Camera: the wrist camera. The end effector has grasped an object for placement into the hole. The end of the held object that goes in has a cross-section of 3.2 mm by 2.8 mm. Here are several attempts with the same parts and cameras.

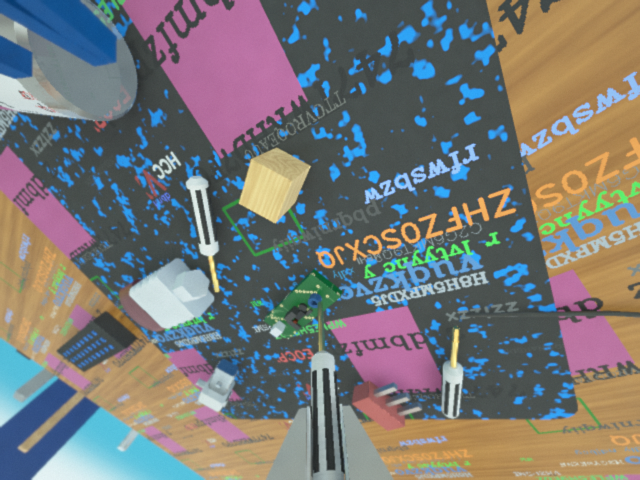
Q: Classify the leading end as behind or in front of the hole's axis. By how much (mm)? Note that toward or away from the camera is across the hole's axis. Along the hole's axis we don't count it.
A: 4.9 mm in front

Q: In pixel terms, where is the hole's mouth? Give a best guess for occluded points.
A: [313, 303]

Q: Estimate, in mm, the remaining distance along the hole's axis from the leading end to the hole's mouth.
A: 2.6 mm

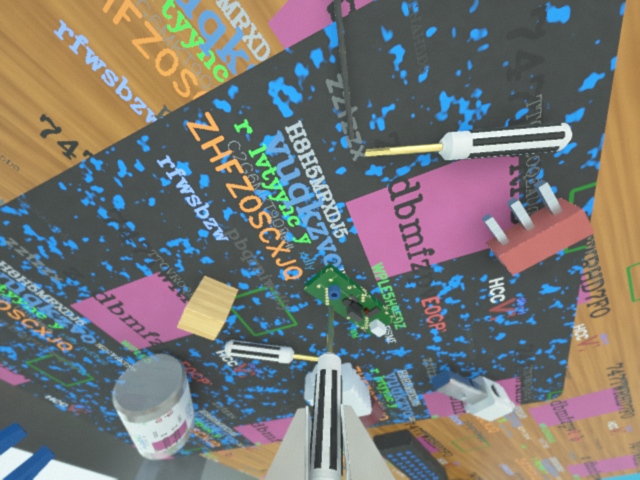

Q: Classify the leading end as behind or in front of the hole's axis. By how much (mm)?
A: 6.4 mm behind

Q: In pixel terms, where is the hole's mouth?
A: [334, 295]

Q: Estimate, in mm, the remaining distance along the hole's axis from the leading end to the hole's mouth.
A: 2.5 mm

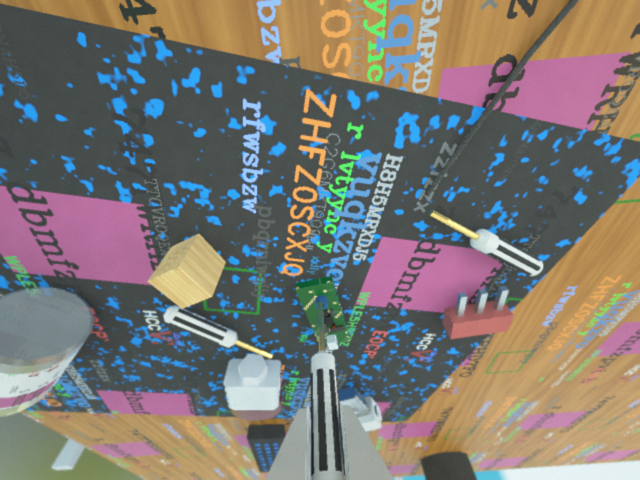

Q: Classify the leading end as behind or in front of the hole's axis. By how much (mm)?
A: 5.5 mm in front

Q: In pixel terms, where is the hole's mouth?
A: [321, 305]

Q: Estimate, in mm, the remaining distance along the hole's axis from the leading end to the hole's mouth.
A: 2.4 mm

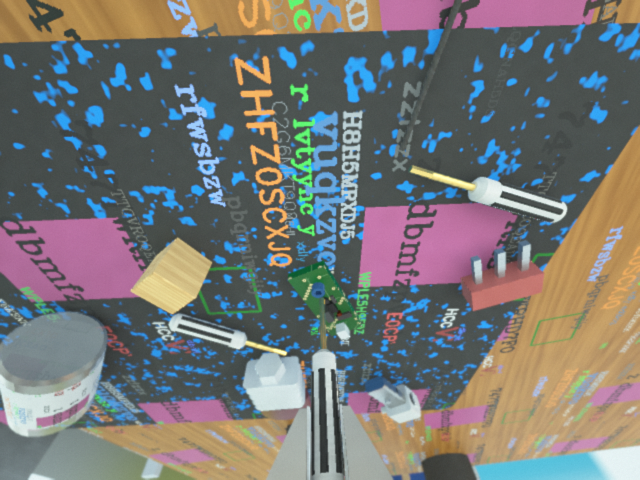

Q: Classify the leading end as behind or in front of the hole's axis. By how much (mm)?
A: 3.8 mm behind

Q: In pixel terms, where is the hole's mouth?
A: [318, 293]

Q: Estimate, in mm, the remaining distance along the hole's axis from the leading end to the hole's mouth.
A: 0.7 mm

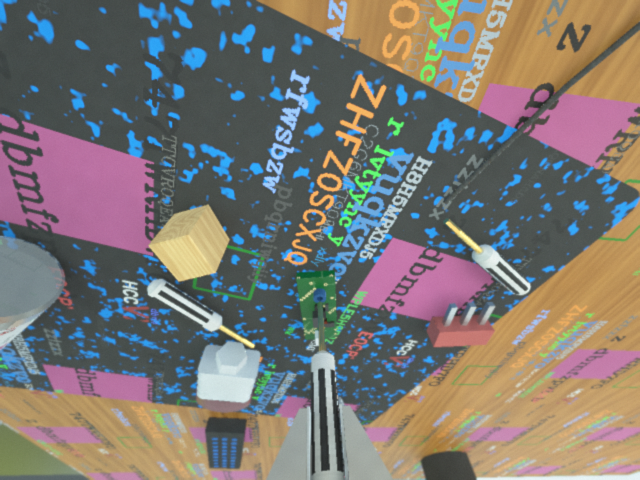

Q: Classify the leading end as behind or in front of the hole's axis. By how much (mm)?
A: 0.0 mm

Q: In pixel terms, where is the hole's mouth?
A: [319, 298]

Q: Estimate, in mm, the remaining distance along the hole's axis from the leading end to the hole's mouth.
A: 3.0 mm

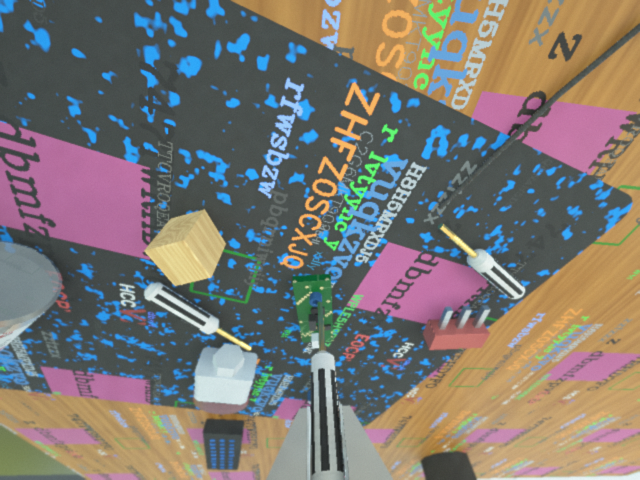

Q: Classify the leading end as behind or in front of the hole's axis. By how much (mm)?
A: 2.3 mm in front

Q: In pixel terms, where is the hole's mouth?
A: [315, 302]

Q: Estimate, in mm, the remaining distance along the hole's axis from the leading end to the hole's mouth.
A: 2.5 mm

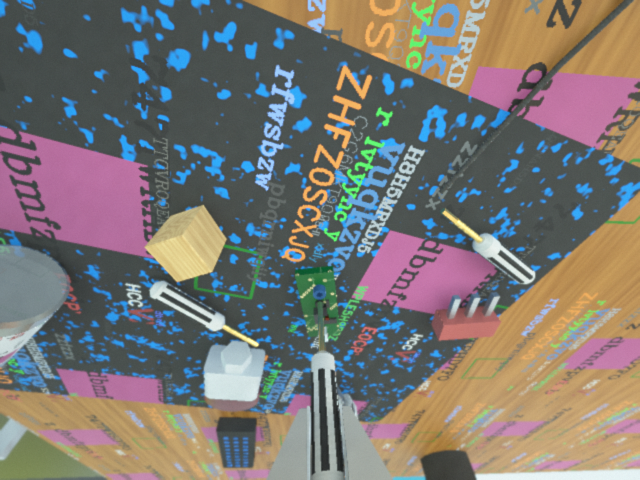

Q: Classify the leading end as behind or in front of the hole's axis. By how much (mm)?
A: 2.0 mm behind

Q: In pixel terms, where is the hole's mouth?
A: [319, 295]

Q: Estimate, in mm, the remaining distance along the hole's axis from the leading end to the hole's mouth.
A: 4.1 mm

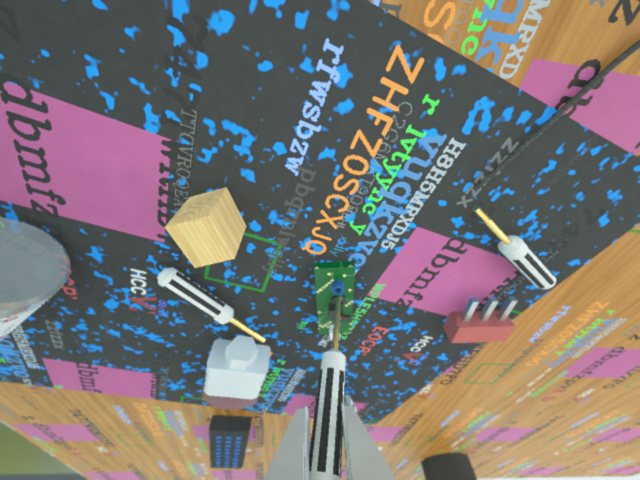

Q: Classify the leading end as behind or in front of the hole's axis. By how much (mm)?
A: 4.0 mm behind

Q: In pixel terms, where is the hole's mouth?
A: [338, 290]

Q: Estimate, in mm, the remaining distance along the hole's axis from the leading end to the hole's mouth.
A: 1.9 mm
